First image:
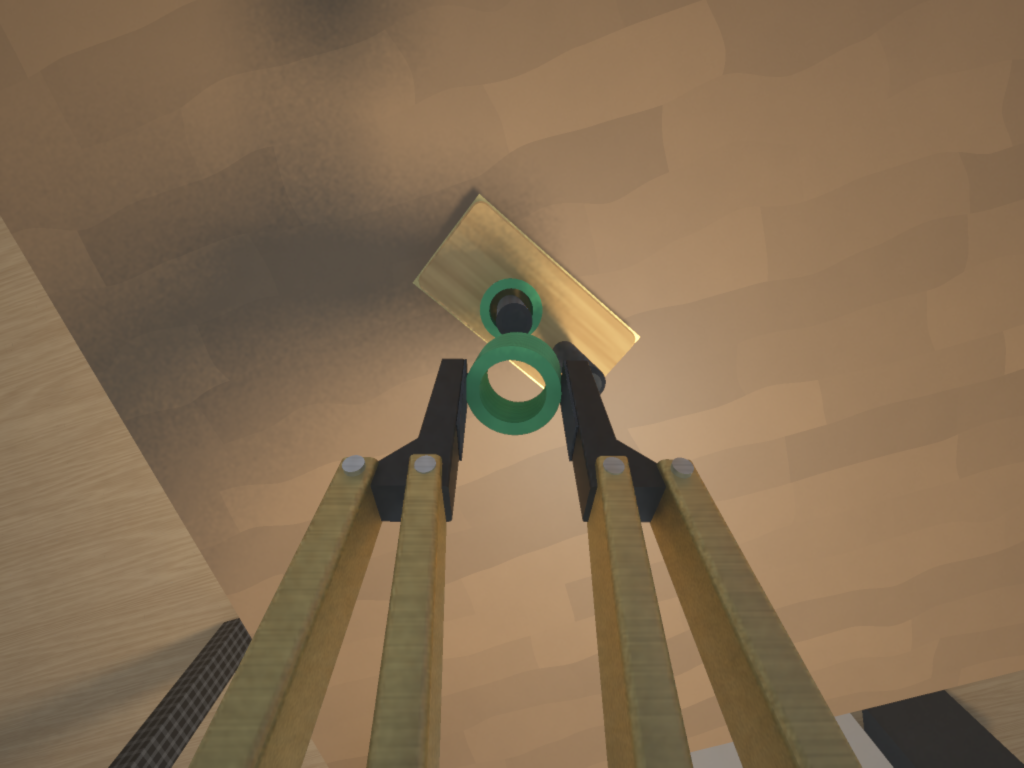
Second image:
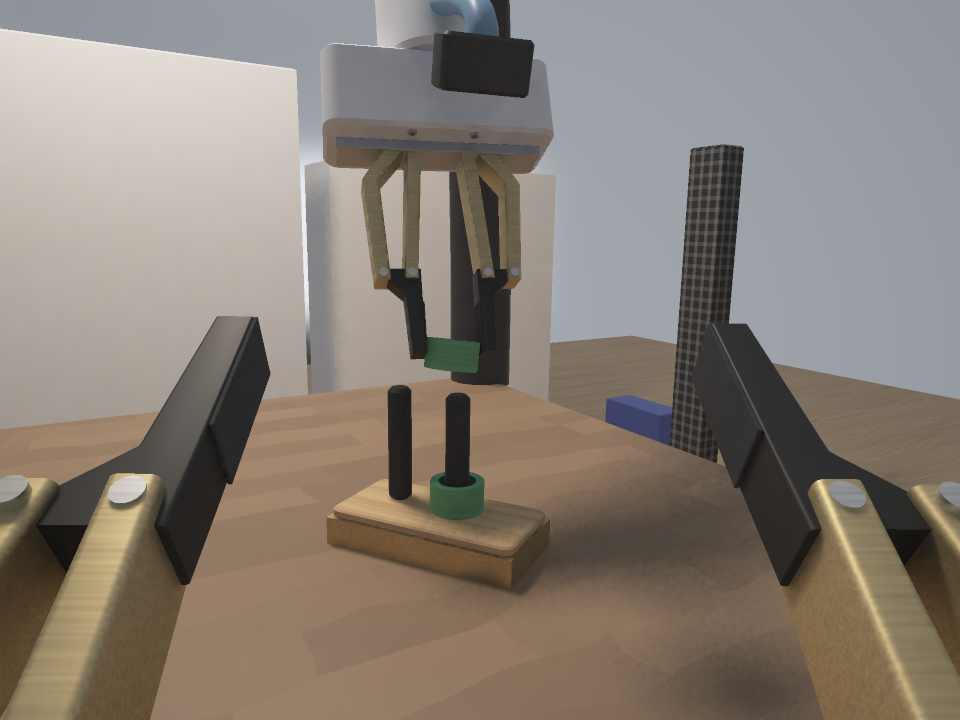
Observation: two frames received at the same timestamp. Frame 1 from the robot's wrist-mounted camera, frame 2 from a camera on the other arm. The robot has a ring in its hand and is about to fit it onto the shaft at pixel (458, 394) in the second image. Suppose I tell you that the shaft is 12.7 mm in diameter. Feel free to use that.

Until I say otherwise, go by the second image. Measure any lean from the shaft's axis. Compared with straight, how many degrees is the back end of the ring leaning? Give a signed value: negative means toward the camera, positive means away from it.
+8°

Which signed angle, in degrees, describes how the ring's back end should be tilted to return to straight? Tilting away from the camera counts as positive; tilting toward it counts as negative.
-8°

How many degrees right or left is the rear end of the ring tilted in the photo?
6° right.

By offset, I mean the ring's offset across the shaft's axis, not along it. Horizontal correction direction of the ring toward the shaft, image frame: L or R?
R

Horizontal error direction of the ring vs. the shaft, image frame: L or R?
L

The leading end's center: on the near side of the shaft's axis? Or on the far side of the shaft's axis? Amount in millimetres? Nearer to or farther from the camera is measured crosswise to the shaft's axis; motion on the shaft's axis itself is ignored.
far side, 15.4 mm

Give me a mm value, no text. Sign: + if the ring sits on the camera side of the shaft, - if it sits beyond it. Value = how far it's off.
-15.4
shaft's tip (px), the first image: (514, 322)
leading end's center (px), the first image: (517, 374)
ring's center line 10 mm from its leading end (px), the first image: (514, 385)
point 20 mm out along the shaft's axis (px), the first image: (516, 329)
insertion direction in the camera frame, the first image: [-0.03, -0.26, 0.97]
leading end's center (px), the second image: (450, 369)
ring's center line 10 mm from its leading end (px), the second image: (452, 350)
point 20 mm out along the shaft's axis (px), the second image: (458, 356)
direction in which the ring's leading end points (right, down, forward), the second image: [-0.11, 0.99, 0.05]
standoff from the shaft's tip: 9.8 mm
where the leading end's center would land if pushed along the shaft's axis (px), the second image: (450, 387)
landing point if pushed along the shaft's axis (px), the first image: (516, 367)
